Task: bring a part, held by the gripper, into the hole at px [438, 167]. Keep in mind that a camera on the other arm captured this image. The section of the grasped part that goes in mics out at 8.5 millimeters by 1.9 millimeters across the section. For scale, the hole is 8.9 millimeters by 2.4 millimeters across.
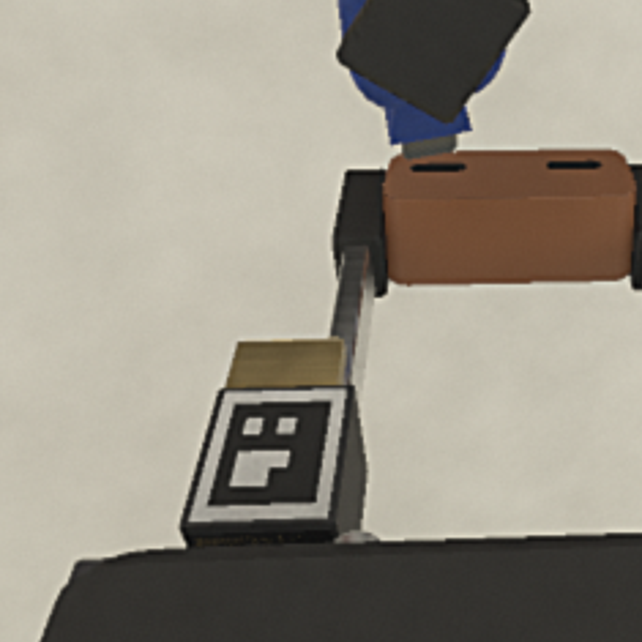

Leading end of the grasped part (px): x=430, y=151
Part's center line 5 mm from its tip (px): x=428, y=130
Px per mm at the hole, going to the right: 6.0
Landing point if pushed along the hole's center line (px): x=431, y=196
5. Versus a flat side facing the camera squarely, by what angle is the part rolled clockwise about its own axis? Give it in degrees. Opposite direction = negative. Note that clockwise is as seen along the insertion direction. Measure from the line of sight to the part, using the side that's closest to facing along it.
-6
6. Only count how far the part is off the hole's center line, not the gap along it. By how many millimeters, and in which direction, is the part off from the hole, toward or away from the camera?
8.7 mm toward the camera
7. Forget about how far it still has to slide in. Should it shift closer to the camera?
No
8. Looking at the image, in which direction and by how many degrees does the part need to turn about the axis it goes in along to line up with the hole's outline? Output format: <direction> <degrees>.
clockwise 12
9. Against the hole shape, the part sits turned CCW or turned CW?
CCW
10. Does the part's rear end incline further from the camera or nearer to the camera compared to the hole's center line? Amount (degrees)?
24 degrees nearer
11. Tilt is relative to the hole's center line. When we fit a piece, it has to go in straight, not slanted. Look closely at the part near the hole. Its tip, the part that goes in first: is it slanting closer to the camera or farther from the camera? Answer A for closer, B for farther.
B
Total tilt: 24 degrees
